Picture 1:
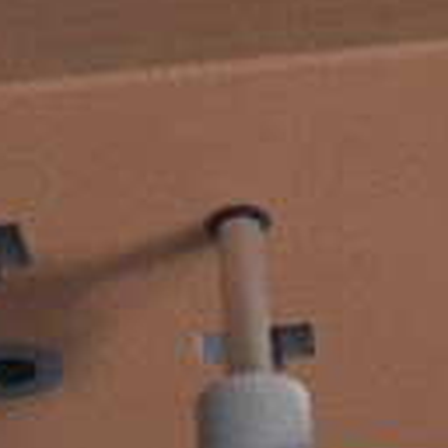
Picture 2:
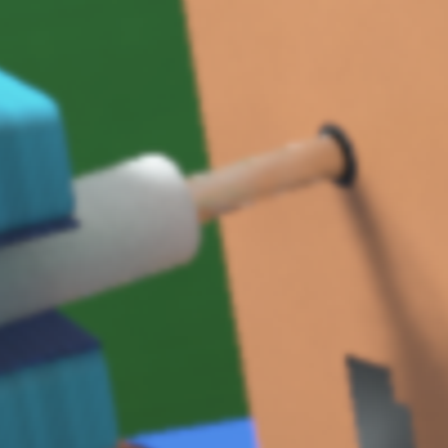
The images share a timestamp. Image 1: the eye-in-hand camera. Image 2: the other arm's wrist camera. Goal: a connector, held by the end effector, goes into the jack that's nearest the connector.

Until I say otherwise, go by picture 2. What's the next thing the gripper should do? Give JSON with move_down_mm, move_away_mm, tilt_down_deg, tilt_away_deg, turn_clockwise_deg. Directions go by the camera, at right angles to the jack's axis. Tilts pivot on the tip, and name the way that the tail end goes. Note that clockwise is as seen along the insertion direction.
{"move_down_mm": 0.1, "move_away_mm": 0.0, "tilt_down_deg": 0, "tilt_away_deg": 0, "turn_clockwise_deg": 0}
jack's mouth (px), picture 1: (237, 223)
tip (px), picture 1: (238, 223)
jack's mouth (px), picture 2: (337, 155)
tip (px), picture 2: (335, 154)
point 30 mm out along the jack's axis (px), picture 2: (50, 249)
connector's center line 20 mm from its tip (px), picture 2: (147, 215)
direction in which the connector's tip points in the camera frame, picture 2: [0.75, -0.32, 0.58]
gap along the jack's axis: 0 mm
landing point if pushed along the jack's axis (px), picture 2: (336, 154)
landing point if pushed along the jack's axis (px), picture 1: (238, 222)
